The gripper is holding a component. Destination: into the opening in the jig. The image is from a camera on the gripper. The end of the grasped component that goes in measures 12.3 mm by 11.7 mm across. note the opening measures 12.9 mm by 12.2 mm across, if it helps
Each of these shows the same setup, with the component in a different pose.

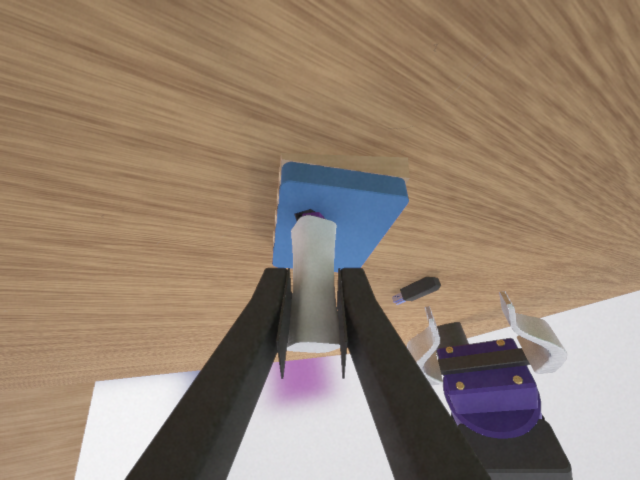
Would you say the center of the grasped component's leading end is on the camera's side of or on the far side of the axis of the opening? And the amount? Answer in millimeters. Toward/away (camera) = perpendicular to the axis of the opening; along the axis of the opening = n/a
Camera's side, 1 mm
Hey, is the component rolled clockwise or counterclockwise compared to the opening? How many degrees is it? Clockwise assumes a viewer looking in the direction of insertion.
Clockwise, 14 degrees
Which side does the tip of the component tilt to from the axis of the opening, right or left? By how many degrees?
Left, 1 degree
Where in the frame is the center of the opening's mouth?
(308, 218)
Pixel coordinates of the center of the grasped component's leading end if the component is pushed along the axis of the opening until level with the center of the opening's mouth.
(313, 217)

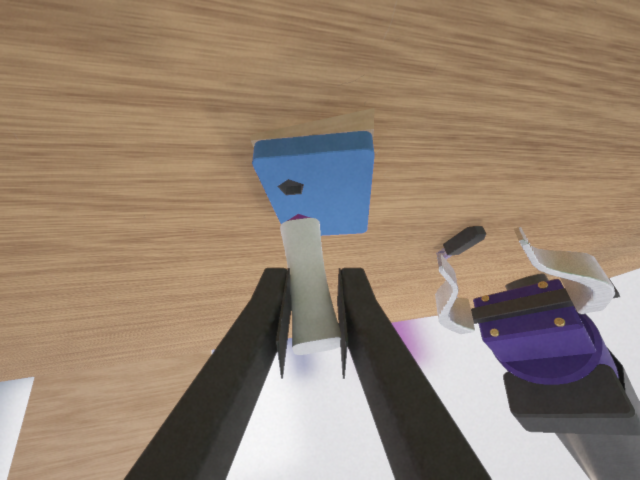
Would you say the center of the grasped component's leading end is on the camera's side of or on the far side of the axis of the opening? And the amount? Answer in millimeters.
Camera's side, 4 mm
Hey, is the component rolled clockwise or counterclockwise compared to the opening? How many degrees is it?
Clockwise, 6 degrees
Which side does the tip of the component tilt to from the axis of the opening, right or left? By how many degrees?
Left, 8 degrees
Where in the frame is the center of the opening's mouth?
(291, 188)
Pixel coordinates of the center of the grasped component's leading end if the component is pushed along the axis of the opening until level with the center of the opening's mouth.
(300, 183)

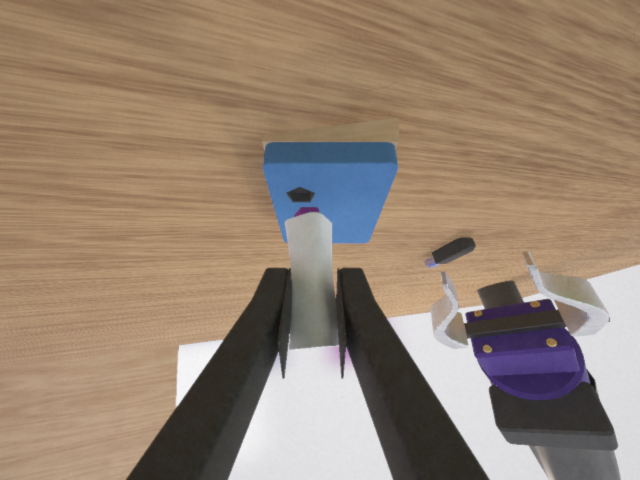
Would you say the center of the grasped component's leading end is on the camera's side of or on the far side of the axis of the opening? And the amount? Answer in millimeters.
Camera's side, 3 mm
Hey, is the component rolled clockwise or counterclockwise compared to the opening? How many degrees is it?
Counterclockwise, 26 degrees
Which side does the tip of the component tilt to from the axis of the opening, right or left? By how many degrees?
Left, 5 degrees
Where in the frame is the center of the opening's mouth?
(300, 195)
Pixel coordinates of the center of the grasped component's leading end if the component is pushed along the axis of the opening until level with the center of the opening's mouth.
(308, 192)

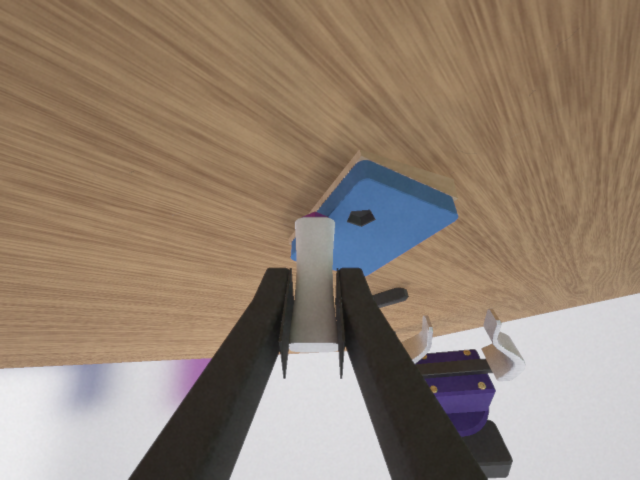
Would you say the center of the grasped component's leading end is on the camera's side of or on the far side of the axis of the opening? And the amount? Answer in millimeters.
Camera's side, 3 mm
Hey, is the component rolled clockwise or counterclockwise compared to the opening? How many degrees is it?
Counterclockwise, 27 degrees
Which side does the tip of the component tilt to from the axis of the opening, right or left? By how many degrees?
Left, 1 degree
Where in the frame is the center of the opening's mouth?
(360, 218)
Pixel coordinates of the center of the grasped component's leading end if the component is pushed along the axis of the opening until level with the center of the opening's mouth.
(315, 216)
